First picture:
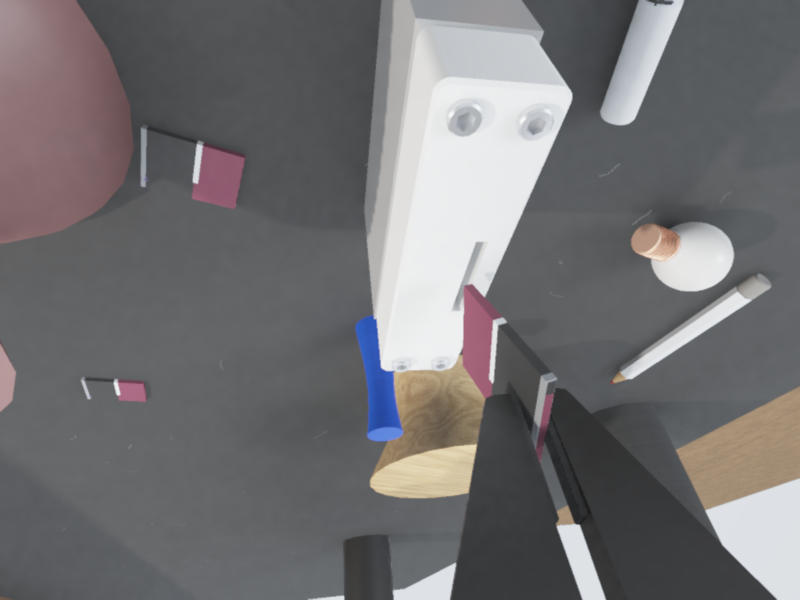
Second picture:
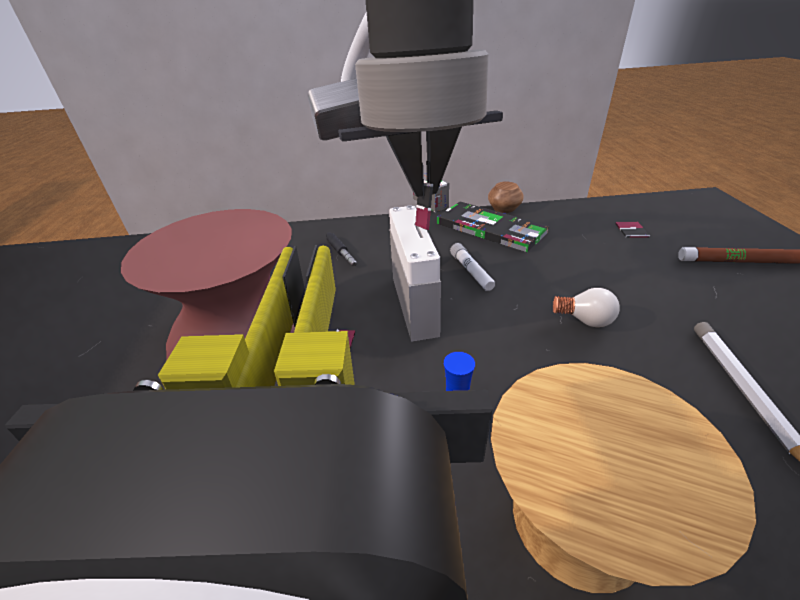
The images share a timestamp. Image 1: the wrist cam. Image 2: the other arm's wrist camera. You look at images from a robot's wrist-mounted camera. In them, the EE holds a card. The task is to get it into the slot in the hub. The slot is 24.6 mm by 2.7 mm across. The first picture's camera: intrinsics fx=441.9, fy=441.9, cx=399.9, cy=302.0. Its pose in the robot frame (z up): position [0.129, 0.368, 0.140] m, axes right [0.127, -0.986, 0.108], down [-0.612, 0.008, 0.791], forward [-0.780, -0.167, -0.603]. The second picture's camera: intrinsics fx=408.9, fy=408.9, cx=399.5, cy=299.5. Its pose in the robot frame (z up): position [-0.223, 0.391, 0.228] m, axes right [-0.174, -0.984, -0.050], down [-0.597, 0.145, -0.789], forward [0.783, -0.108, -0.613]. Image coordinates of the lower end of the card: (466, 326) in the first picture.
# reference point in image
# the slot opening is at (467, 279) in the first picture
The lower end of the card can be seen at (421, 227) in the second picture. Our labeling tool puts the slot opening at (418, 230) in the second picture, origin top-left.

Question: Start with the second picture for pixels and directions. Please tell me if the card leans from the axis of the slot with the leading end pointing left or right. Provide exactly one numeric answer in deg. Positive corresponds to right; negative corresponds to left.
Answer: -6
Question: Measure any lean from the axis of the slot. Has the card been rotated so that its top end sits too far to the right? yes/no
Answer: yes
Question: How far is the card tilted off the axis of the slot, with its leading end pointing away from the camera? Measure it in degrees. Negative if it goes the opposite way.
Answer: -21
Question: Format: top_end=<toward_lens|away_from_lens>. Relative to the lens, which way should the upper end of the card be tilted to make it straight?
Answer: top_end=toward_lens
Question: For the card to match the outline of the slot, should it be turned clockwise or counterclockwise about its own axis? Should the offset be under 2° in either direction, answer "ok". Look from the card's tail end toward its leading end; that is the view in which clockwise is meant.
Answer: Clockwise
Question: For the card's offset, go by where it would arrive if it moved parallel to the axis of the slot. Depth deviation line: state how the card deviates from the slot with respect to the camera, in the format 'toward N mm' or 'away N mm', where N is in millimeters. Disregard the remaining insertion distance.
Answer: toward 8.8 mm
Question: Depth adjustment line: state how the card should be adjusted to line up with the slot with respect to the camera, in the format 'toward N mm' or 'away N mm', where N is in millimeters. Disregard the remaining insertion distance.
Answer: away 8.8 mm
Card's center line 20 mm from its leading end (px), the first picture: (509, 382)
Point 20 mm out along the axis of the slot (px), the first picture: (487, 353)
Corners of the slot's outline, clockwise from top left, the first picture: (476, 241), (488, 241), (461, 311), (450, 311)
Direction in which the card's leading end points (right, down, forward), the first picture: [-0.32, -0.53, 0.78]
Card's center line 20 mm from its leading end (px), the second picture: (424, 200)
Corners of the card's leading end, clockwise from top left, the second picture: (414, 225), (417, 225), (428, 230), (426, 230)
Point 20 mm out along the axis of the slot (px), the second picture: (417, 206)
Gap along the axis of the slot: 6.8 mm
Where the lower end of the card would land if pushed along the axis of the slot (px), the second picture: (421, 235)
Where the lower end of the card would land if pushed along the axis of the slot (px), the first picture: (461, 303)
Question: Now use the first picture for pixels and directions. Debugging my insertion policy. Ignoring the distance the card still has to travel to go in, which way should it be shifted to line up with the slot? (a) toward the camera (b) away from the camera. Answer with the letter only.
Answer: a
